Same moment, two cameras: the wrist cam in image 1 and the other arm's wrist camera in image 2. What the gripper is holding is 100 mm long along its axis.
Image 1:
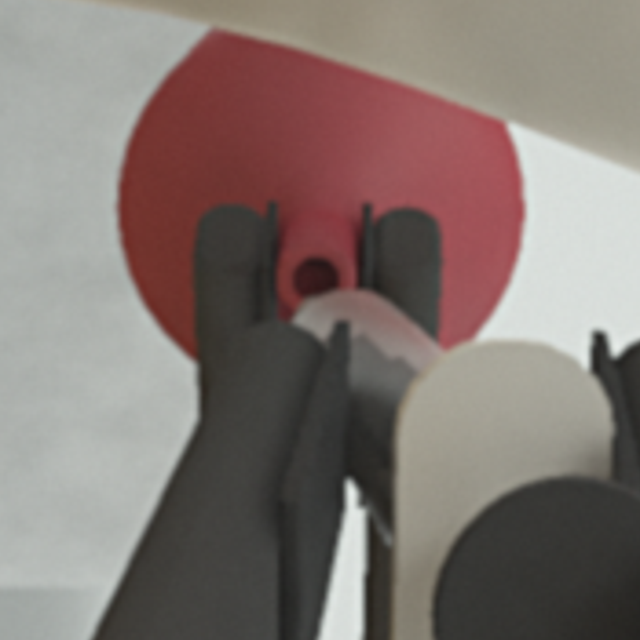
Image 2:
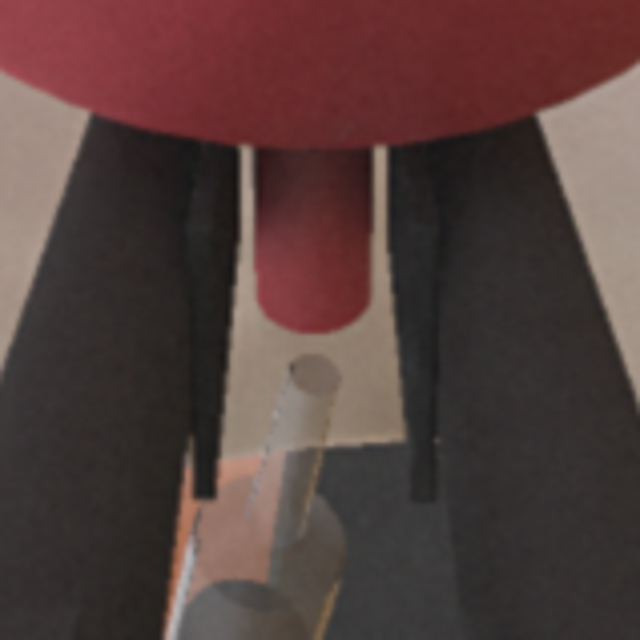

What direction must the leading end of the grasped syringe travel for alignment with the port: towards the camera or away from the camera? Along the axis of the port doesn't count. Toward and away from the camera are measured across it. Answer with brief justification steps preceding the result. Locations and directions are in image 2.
Image 2: tip at (314, 374), port at (313, 294)
Image 1: tip at (314, 314), port at (316, 279)
Let g be the gap along the axis, d the offset away from image 2's camera, and s the offset to the right in image 2
s ≈ 0.1 mm
In image 2 it looks 6.3 mm out along the axis: 0.7 g - 0.71 d = 6.3
In image 1 it looks 4.1 mm out along the axis: 0.23 g - 0.97 d + 0.06 s = 4.1
Solving: g = 6.2 mm, d = -2.7 mm
Answer: Away
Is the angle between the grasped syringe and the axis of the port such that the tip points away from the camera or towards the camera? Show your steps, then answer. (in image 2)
Tip at (314, 374)
30 mm back along its center line: (257, 585)
If it were straight, that would be at (315, 609)
The difference has a component of 20.3 px away from the camera
At about 9.66 px/mm, that's 20.3 / 9.66 = 2.1 mm
Its back end leans asin(2.1 / 30) = 4° that way, so its tip points towards the camera
Answer: Towards
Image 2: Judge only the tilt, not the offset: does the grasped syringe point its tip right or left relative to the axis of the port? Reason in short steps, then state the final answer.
Tip at (314, 374)
30 mm back along its center line: (257, 585)
If it were straight, that would be at (315, 609)
The difference has a component of 57.8 px left
At about 11.18 px/mm, that's 57.8 / 11.18 = 5.2 mm
Its back end leans asin(5.2 / 30) = 10° that way, so its tip points right
Answer: Right
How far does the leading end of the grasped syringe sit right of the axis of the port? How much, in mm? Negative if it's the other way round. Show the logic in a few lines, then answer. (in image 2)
Tip at (314, 374), port at (313, 294)
Gap along the axis ≈ 6.1 mm
Pushed straight in, it lands at (314, 320)
Its miss has a component of 1.2 px right
Scale that way ≈ 12.61 px/mm
Offset = 1.2 / 12.61 = 0.1 mm
Answer: 0.1
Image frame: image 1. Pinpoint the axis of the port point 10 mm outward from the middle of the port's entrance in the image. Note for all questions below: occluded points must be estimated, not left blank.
(314, 299)
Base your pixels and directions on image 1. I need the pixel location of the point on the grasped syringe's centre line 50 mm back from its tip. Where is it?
(400, 416)
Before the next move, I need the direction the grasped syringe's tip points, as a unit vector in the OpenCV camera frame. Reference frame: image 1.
[-0.21, -0.13, 0.97]
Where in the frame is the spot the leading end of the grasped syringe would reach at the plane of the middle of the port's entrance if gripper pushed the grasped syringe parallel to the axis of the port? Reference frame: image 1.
(315, 301)
